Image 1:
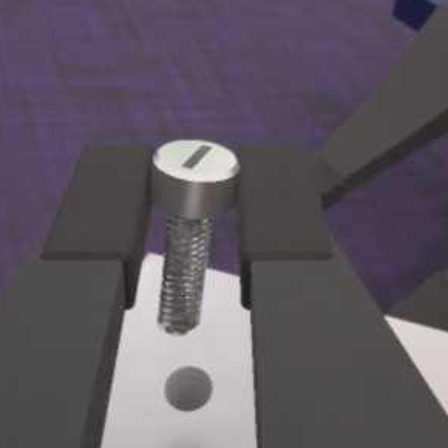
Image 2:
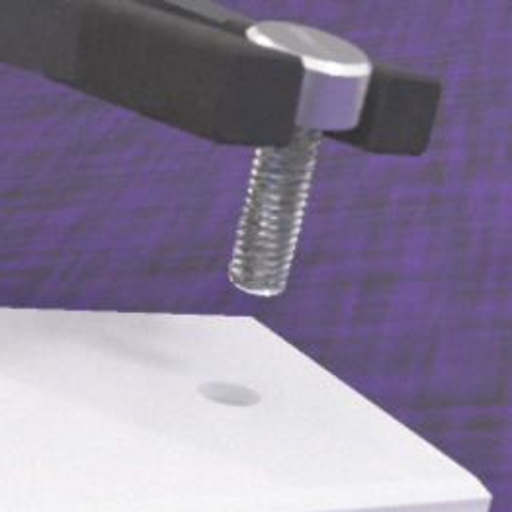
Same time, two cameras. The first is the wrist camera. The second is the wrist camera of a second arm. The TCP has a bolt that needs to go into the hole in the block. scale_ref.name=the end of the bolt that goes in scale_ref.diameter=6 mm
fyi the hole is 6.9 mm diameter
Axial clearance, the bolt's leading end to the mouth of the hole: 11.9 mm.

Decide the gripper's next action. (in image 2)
Tilt the bolt's tail end 3° to the left and 11° further from the camera, pivoting on its tip. Shift the bolt 0.8 mm to the left and 0.9 mm nearer to the camera. Then guide it straight in.
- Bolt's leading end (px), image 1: (178, 321)
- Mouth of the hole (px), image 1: (188, 388)
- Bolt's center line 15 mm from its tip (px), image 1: (190, 218)
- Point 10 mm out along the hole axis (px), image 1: (187, 332)
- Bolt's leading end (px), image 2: (256, 282)
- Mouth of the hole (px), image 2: (229, 393)
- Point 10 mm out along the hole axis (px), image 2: (244, 301)
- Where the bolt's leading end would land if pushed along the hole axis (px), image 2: (237, 392)
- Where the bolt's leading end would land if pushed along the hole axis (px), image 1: (179, 387)

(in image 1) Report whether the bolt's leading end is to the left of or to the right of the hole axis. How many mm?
Left, 1.2 mm

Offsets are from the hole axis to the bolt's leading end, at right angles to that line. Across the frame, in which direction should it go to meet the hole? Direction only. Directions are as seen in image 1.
right

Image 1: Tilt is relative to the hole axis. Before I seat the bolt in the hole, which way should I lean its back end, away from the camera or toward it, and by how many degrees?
Toward the camera, by 9 degrees.

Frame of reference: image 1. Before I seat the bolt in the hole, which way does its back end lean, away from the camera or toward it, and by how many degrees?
Away from the camera, by 9 degrees.
